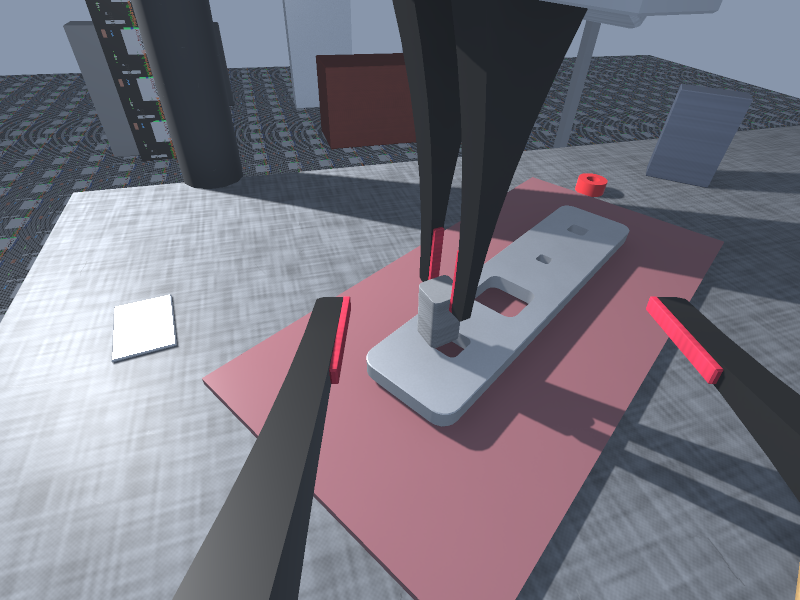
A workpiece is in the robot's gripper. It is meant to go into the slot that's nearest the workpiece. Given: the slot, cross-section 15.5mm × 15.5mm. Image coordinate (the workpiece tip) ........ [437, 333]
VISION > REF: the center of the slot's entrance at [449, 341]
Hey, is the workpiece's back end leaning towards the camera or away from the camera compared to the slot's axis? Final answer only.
Towards
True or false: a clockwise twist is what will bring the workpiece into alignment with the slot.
False
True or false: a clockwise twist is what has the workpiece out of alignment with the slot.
True
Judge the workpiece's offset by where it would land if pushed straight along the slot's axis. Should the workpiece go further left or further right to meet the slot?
right
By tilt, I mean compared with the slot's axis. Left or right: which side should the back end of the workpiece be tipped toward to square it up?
Right
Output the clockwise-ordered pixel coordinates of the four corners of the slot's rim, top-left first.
[424, 342], [445, 324], [473, 341], [452, 359]
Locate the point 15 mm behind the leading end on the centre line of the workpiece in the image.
[439, 308]
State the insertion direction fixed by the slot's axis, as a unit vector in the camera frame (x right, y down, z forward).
[-0.03, 0.77, 0.64]
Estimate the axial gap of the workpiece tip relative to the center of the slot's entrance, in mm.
4
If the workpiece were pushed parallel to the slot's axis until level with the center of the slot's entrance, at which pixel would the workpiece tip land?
[436, 339]
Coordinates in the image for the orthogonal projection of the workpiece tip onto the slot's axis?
[450, 335]
